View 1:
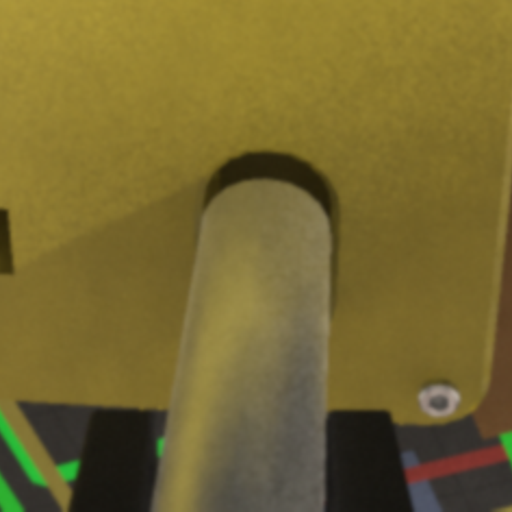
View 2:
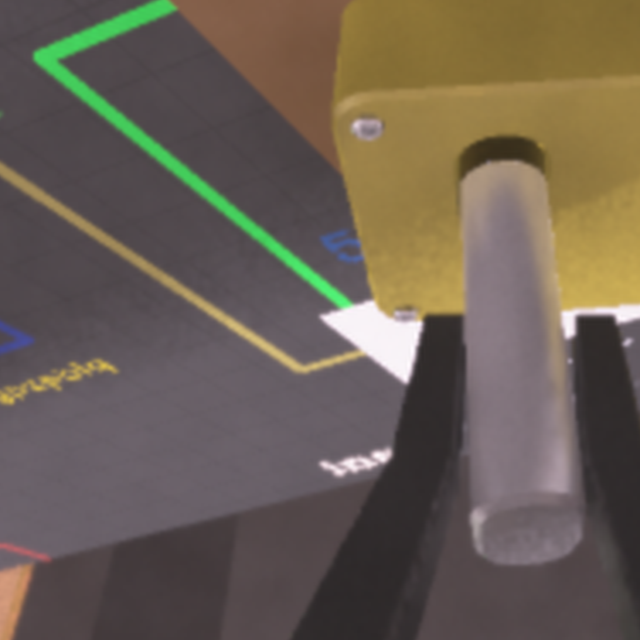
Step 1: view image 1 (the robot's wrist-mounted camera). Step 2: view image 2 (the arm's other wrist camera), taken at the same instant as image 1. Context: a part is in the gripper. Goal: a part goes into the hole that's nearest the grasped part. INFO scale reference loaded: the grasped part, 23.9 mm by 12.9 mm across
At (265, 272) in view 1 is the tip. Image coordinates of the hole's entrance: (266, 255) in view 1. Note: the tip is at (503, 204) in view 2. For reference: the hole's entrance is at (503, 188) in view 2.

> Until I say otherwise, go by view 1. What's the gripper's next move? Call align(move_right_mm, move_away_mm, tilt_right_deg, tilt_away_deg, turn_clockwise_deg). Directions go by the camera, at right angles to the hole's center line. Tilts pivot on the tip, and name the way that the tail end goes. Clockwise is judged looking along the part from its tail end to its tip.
align(-0.1, 0.1, 0, 0, 0)

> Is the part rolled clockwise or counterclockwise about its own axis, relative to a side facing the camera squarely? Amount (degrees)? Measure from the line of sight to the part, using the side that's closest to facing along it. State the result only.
4.0 deg counterclockwise
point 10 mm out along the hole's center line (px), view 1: (260, 319)
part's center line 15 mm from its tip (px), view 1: (255, 376)
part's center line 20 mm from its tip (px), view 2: (513, 325)
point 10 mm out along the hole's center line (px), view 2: (507, 243)
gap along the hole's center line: 2.9 mm
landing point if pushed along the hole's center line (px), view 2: (502, 188)
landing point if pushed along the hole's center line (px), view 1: (267, 254)
